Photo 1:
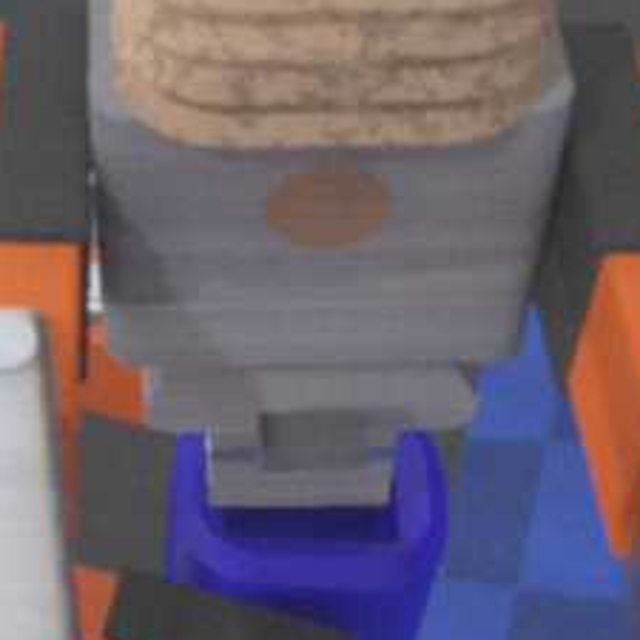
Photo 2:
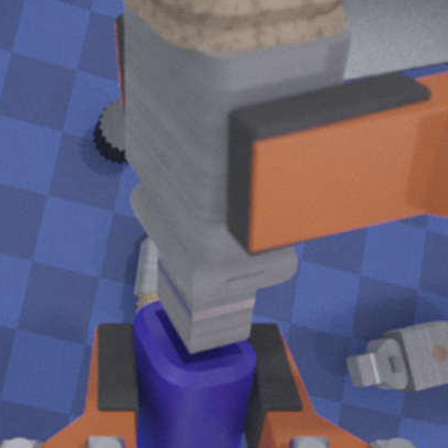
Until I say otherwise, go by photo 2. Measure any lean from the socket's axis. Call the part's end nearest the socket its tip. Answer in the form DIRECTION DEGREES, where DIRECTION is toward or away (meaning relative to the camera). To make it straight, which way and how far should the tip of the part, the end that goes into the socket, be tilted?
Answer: toward 4

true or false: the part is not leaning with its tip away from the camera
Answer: false

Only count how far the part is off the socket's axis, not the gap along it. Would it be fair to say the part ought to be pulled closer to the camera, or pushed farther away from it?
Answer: pushed
